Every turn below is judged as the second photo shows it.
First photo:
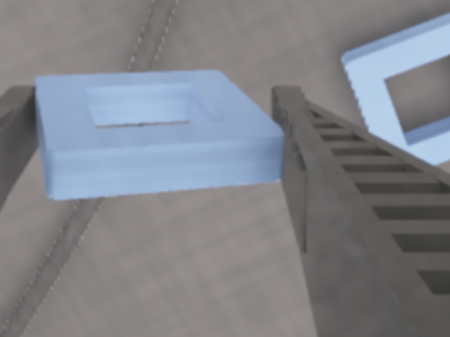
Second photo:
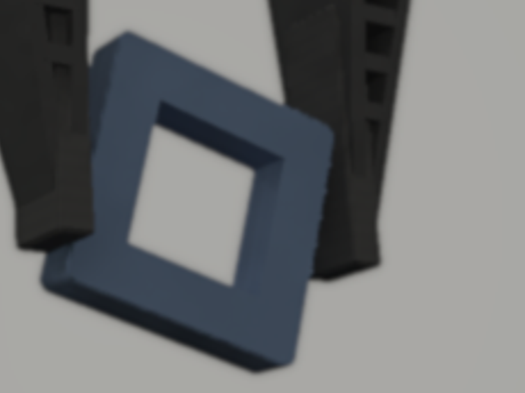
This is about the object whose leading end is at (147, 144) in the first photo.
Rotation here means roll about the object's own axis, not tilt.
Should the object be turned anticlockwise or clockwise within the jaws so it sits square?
anticlockwise
